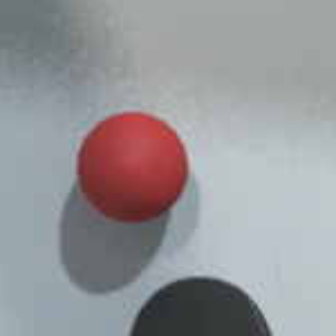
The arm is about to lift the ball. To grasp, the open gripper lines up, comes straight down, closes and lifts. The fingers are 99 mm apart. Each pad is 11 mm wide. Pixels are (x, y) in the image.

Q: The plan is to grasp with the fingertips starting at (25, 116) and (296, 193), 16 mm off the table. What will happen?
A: It's held firmly, and lifts cleanly.
